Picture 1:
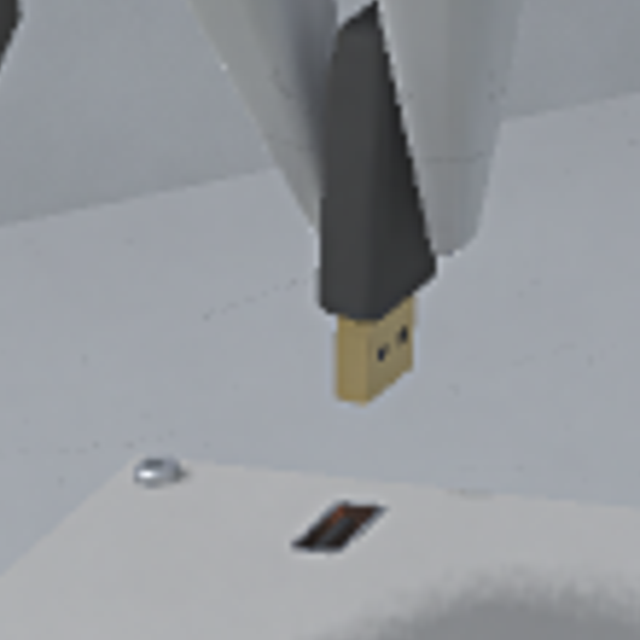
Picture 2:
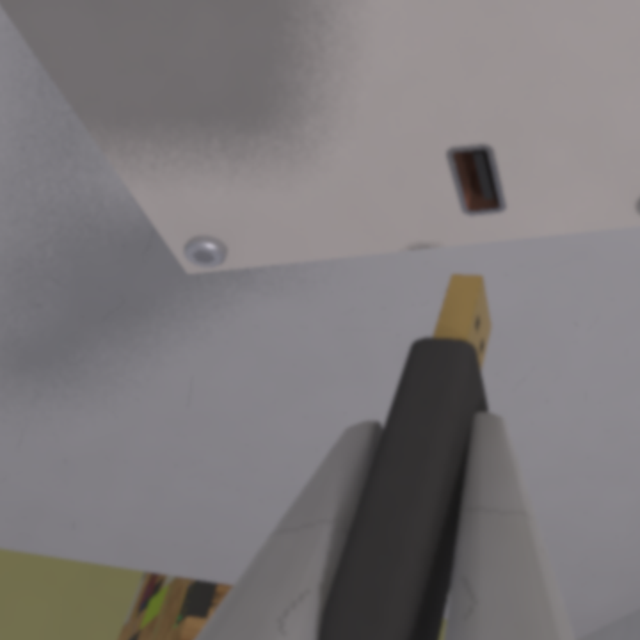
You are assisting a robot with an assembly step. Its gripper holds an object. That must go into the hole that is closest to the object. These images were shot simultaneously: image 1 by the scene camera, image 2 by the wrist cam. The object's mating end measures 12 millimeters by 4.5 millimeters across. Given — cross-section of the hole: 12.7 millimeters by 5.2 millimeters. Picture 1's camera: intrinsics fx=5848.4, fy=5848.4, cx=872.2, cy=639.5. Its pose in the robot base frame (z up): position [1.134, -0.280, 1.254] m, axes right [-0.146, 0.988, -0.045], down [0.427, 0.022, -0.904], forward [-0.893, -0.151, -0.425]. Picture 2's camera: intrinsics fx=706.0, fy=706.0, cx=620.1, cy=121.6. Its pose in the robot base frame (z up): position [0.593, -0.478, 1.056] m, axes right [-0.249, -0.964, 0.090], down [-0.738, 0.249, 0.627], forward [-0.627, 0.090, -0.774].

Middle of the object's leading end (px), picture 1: [373, 383]
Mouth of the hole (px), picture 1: [338, 527]
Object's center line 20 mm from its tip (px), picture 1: [380, 229]
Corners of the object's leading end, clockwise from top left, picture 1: [332, 398], [379, 359], [413, 368], [366, 407]
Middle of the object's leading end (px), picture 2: [472, 300]
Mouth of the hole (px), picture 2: [477, 181]
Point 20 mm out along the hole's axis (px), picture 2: [466, 288]
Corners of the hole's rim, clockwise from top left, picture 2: [451, 151], [487, 148], [501, 208], [468, 212]
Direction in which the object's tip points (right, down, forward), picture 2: [0.05, -0.62, 0.78]
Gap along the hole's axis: 14.6 mm
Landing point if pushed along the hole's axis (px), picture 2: [479, 225]
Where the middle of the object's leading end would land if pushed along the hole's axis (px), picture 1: [383, 496]
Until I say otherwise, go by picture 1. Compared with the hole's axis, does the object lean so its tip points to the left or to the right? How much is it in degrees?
7 degrees left
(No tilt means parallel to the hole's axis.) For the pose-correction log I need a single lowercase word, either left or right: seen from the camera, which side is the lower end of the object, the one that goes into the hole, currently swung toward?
left
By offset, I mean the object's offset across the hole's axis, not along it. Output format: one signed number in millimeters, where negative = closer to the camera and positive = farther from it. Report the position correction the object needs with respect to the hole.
-8.0
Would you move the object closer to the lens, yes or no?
Yes
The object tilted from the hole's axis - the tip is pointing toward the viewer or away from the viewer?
Away
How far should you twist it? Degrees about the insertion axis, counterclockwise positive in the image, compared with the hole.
+4
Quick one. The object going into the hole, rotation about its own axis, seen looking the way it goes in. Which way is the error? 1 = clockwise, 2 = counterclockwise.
1
